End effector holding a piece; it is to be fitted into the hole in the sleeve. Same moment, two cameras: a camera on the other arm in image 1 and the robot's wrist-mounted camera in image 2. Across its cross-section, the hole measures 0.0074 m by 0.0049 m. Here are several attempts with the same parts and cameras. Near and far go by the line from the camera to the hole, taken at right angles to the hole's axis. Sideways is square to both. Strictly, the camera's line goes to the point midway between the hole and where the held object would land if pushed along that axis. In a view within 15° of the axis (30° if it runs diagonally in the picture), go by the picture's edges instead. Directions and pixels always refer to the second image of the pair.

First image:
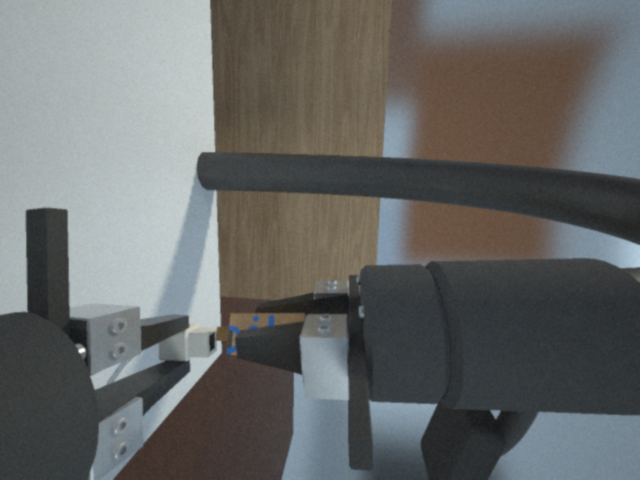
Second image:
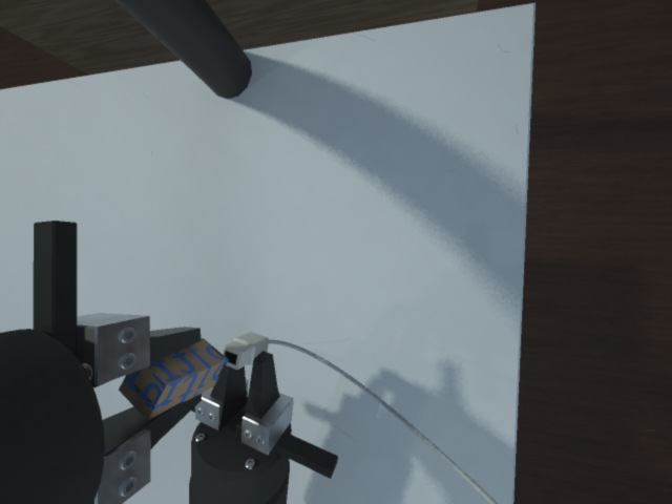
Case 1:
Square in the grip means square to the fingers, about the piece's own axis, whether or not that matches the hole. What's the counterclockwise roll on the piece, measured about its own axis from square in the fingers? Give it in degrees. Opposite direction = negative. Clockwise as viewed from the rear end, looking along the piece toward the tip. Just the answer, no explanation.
-31
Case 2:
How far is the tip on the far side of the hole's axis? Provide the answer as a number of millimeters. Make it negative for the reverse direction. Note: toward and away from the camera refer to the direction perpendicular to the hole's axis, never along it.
+3.3
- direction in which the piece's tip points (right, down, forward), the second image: [0.29, 0.09, 0.95]

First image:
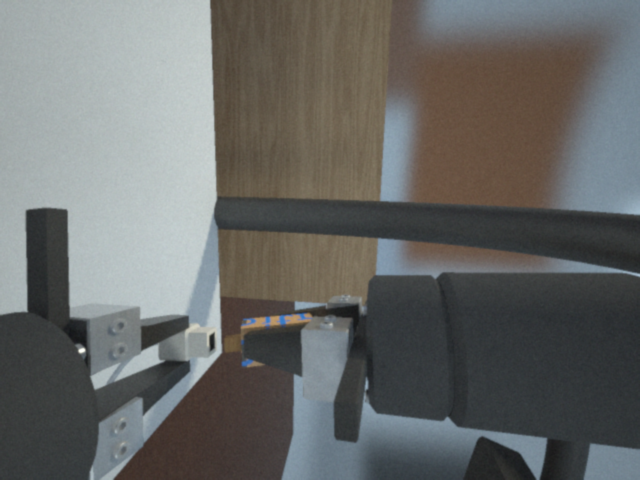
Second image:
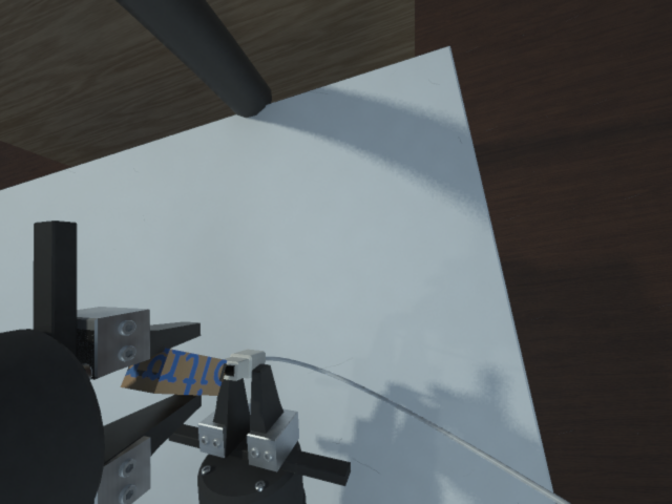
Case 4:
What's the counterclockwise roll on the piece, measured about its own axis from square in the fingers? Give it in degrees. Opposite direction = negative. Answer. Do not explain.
0
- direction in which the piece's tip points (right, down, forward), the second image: [0.32, 0.44, 0.84]

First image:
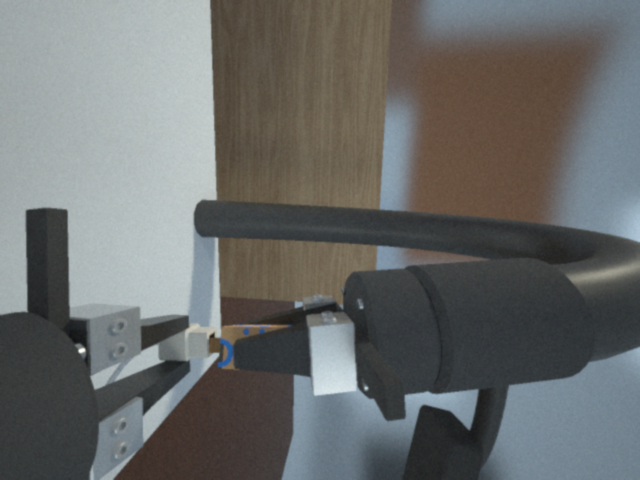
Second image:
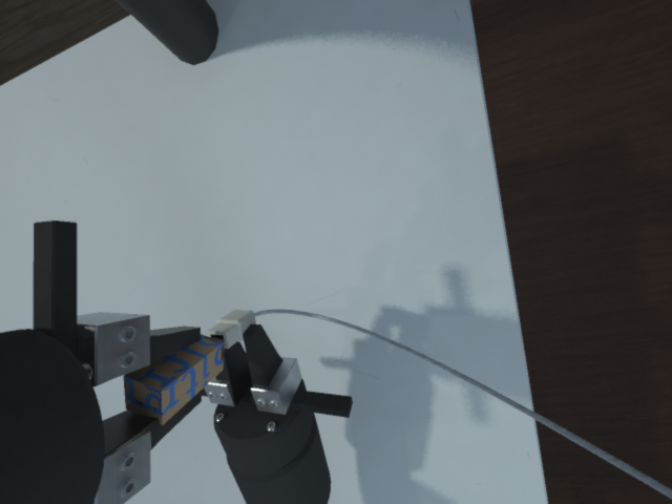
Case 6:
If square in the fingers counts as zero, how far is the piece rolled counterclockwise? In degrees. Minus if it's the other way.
-14
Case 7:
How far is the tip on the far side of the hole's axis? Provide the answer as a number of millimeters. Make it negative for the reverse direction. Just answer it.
-0.3
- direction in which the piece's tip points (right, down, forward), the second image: [0.29, -0.22, 0.93]
